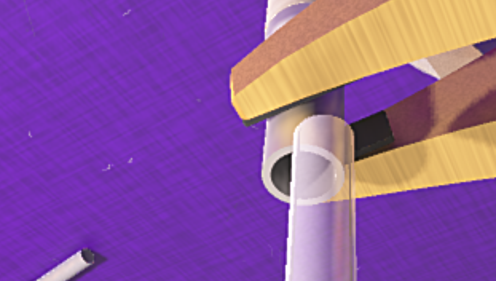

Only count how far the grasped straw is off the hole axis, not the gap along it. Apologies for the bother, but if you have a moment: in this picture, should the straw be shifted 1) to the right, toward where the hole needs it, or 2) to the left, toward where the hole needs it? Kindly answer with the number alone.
2
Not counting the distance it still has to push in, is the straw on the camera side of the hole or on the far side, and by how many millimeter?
On the camera side, 12.2 mm.
